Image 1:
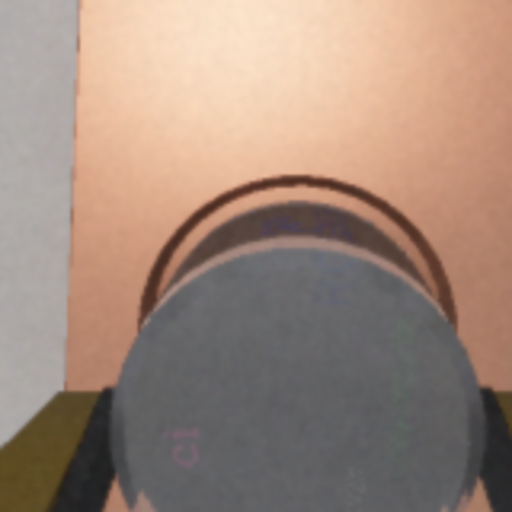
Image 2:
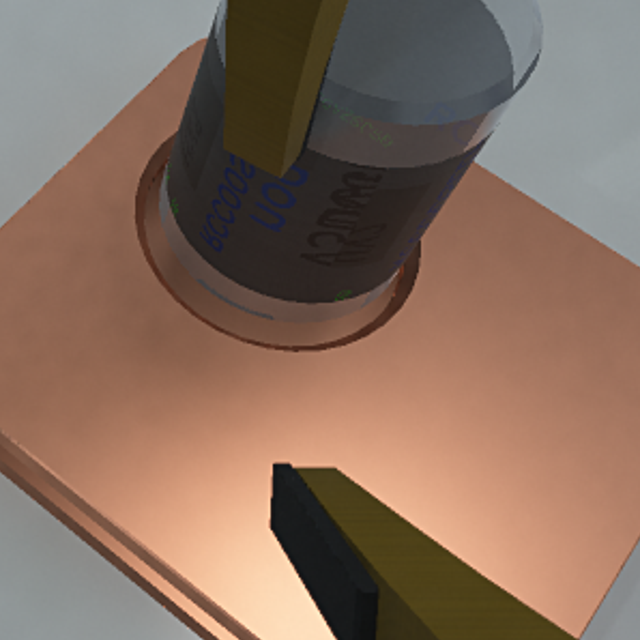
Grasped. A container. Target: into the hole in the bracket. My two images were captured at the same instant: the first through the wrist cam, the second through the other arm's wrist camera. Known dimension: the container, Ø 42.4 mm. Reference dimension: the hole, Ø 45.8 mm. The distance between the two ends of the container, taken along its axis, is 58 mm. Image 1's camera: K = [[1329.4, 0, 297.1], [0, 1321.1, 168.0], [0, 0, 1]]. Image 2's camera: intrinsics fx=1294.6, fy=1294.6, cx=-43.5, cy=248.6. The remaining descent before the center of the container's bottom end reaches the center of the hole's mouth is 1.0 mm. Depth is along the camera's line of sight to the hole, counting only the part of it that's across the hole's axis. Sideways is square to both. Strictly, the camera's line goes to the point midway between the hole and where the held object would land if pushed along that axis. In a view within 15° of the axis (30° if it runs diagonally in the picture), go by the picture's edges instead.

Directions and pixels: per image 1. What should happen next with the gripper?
It's lined up and straight, so slide it straight in.
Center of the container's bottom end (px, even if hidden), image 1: [297, 334]
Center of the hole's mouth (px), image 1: [297, 333]
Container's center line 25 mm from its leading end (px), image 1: [297, 371]
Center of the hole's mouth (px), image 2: [277, 223]
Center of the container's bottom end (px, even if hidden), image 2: [279, 220]
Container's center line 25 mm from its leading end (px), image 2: [320, 134]
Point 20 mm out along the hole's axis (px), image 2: [310, 156]
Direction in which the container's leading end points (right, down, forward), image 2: [-0.05, 0.52, 0.85]
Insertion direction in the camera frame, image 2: [-0.05, 0.52, 0.85]
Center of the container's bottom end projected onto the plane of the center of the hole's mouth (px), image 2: [277, 223]
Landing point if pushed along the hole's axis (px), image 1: [297, 333]
